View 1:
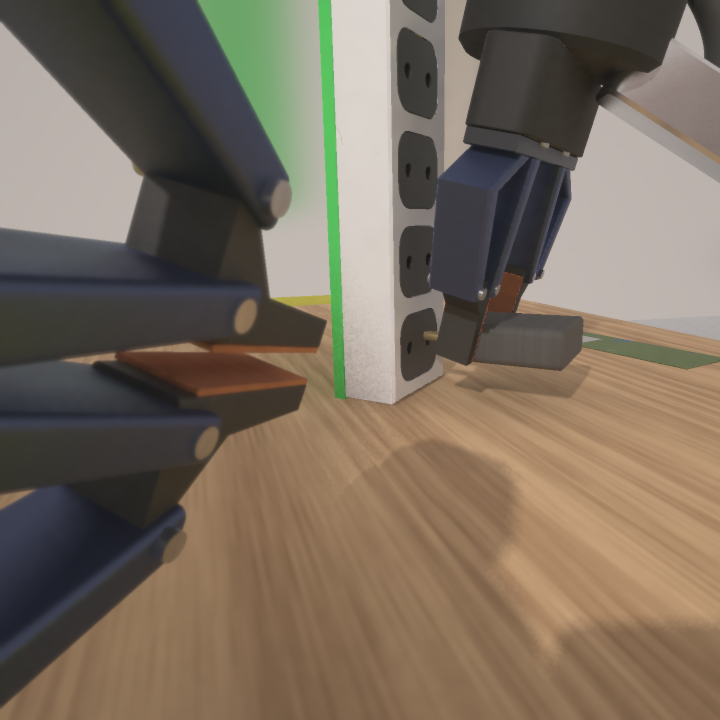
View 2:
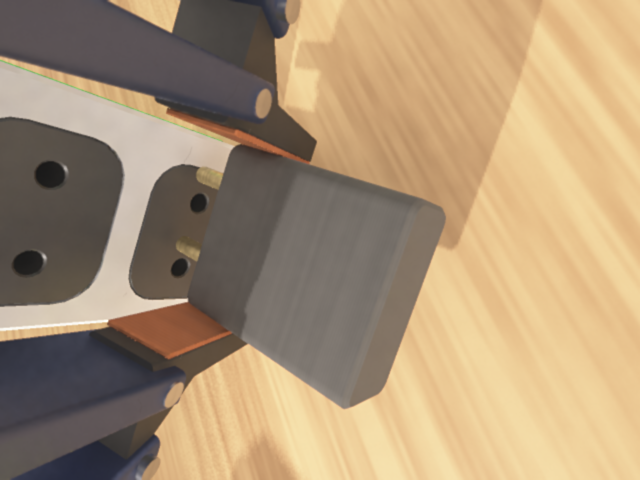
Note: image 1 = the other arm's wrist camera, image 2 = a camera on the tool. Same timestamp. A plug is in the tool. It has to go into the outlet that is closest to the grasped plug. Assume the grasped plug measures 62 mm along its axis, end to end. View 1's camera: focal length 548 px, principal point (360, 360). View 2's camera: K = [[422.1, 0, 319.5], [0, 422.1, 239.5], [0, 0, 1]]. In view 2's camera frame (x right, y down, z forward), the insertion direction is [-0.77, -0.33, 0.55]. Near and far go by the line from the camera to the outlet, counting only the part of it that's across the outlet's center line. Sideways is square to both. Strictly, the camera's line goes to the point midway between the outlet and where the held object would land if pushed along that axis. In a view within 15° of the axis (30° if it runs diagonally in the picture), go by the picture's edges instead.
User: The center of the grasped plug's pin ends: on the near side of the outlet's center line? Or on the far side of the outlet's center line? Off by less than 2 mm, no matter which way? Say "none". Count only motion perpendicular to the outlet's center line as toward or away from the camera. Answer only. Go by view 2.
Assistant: near side
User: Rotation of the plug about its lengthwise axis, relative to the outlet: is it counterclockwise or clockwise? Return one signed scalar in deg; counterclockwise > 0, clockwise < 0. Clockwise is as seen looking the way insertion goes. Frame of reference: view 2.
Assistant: 0
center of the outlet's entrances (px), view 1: (419, 343)
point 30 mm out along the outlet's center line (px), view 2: (265, 276)
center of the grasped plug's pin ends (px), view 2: (192, 208)
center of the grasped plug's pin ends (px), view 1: (433, 331)
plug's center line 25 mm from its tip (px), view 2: (257, 240)
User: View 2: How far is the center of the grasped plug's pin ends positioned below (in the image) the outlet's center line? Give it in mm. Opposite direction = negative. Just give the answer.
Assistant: -6.7
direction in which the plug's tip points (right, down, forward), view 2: [-0.77, -0.33, 0.55]
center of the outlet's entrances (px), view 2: (190, 235)
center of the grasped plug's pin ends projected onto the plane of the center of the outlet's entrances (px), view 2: (185, 205)
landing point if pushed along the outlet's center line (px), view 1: (427, 331)
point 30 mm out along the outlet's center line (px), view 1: (482, 349)
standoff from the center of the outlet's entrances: 3.1 mm
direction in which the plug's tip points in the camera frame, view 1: [-0.85, -0.10, 0.52]
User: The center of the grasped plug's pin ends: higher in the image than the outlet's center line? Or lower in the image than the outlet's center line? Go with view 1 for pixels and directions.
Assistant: higher
